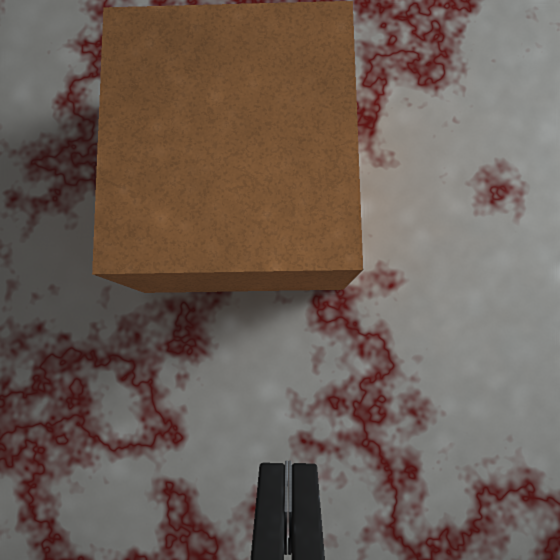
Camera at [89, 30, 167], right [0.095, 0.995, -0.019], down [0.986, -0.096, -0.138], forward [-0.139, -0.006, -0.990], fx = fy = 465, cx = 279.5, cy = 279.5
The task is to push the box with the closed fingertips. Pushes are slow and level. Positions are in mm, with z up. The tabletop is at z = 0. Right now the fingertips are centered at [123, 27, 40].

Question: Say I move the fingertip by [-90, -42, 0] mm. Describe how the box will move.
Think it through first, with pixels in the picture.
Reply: The push goes from [288, 480] to [113, 165].
In the picture, it goes mostly up.
The center of mass is at [236, 163]. Projected to the push's height, it's at [229, 140].
The push's line passes left of the center of mass.
Pushing up, left of the center of mass, turns it clockwise.
Answer: It slides, and turns clockwise by about 35° (seen from above).
